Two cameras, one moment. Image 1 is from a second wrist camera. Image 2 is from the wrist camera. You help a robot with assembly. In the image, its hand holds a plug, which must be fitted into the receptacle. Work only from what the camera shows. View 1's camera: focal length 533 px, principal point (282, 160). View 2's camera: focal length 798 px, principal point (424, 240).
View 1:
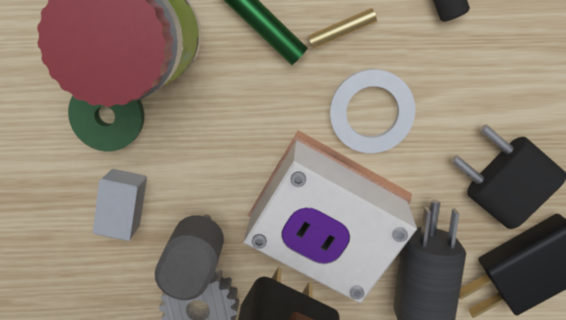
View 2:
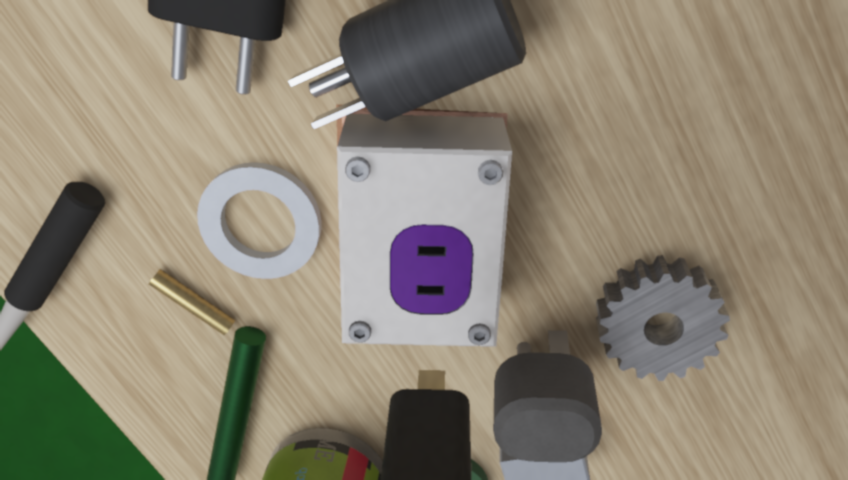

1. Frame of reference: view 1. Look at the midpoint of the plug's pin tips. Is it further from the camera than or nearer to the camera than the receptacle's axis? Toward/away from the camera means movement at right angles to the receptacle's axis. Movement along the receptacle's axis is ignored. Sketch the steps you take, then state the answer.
View 1: tip at (291, 281), receptacle at (315, 236)
View 2: tip at (431, 393), receptacle at (431, 271)
Let g be the gap along the axis, d the offset away from view 1's camera, and s the offset to the right in view 1
s ≈ -8.8 mm
In view 1 it looks 16.5 mm out along the axis: 0.48 g + 0.87 d + 0.03 s = 16.5
In view 2 it looks 29.4 mm out along the axis: 0.49 g - 0.37 d - 0.79 s = 29.4
Solving: g = 42.6 mm, d = -4.2 mm
Final answer: Nearer

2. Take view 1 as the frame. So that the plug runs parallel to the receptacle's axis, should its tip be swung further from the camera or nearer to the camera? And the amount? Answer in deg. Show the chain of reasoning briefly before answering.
If it were straight, the plug would be seen about 34° from end-on
It's seen about 32° from end-on
Its back end leans 34 - 32 = 2° nearer to the camera, so its tip points further from the camera
Final answer: Nearer, 2 degrees

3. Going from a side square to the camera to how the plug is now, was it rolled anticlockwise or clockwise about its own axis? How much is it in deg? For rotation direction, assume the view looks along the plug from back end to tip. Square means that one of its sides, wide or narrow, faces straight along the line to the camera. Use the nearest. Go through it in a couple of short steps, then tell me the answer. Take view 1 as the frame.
Across its tip, its midline runs from (274, 272) to (308, 289)
Square to the camera, that would run from (272, 280) to (310, 282)
So it's rolled about 26° clockwise
Final answer: Clockwise, 26 degrees
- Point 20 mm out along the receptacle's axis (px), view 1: (315, 260)
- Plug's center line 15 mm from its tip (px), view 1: (290, 305)
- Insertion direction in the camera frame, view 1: [0.06, -0.36, 0.93]
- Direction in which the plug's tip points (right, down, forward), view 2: [0.04, -0.45, 0.89]
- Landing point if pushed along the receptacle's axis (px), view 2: (430, 300)
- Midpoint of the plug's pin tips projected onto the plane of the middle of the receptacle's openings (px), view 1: (296, 226)
